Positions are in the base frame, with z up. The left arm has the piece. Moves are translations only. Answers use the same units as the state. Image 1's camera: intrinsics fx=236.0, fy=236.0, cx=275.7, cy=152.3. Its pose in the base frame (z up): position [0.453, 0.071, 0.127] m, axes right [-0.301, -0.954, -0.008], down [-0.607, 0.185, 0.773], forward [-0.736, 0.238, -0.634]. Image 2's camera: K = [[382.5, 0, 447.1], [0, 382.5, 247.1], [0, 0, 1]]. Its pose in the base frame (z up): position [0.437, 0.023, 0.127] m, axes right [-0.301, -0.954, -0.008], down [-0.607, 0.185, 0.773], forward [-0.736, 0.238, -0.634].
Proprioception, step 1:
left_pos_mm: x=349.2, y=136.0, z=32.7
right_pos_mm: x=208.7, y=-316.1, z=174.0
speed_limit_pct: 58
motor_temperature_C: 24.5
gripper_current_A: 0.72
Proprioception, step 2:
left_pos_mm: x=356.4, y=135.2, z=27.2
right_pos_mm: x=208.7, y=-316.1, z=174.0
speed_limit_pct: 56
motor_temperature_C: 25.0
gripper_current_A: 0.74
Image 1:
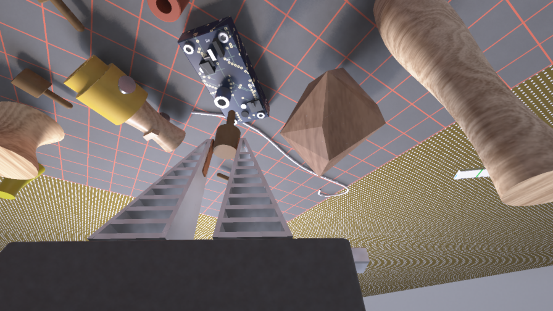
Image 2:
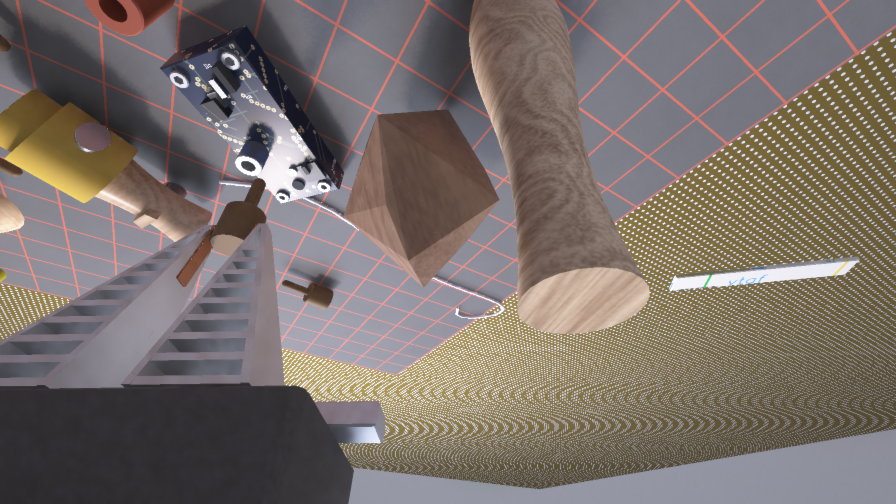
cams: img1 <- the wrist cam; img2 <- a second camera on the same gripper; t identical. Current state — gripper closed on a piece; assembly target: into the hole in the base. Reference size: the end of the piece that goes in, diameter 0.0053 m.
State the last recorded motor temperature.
25.0 C

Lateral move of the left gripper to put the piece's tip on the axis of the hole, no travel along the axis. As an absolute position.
x=359.0, y=143.7, z=27.2

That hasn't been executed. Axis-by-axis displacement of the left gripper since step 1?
x=7.2, y=-0.8, z=-5.5
